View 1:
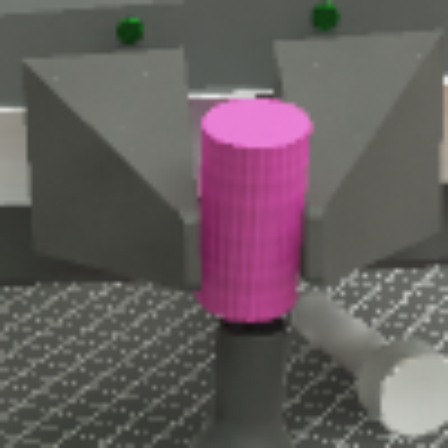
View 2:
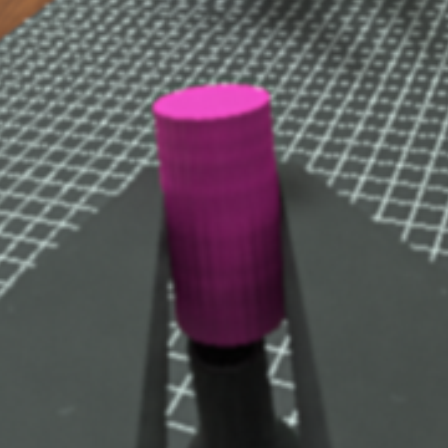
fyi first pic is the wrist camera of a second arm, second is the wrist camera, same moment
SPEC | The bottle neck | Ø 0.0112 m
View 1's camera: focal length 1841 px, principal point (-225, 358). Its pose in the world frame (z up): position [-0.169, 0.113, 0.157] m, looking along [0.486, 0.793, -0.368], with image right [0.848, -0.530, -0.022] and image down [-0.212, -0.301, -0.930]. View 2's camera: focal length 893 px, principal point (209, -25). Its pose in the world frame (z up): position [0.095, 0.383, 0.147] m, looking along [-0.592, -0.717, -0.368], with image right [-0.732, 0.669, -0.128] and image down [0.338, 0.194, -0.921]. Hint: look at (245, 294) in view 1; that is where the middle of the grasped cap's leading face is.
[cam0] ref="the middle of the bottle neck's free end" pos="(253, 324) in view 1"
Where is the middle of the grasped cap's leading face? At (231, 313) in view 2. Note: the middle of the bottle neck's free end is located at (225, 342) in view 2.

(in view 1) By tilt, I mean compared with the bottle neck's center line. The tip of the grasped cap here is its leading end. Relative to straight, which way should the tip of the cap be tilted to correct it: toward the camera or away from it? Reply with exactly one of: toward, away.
toward

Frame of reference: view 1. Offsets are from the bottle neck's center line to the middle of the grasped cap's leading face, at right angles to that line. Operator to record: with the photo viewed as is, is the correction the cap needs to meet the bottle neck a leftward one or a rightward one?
Rightward

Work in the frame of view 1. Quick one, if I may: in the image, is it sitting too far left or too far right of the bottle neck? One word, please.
left

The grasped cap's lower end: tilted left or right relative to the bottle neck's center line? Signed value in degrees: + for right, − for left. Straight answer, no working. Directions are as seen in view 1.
1

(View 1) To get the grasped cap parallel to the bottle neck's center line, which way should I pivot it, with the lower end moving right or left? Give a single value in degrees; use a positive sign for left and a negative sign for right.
1
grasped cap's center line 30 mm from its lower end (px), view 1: (256, 124)
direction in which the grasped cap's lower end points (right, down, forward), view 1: [0.09, 0.82, 0.57]
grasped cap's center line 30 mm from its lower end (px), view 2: (211, 102)
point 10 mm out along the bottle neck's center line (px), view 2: (216, 285)
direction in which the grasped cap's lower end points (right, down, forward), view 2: [0.09, 0.99, 0.14]
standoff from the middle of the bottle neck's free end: 5.0 mm
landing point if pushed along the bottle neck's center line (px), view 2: (236, 341)
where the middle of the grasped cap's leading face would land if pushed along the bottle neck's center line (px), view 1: (243, 323)
